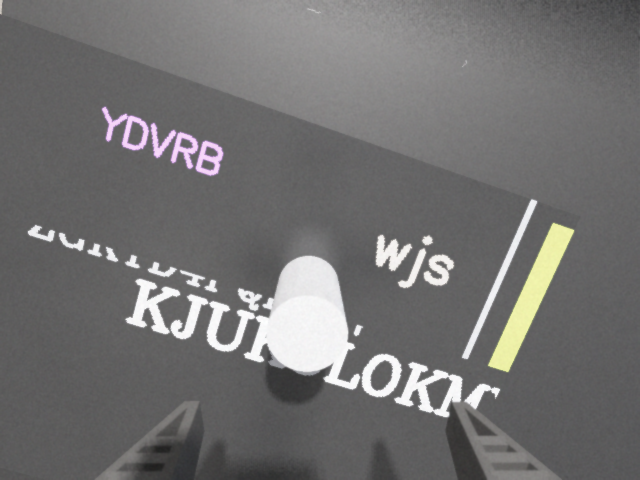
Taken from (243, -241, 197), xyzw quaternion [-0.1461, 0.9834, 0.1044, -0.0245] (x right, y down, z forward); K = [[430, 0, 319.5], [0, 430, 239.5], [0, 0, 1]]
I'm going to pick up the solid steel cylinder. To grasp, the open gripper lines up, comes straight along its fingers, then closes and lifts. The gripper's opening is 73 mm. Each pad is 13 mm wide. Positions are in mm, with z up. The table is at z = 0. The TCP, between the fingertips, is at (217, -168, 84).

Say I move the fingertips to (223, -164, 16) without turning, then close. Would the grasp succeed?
No.
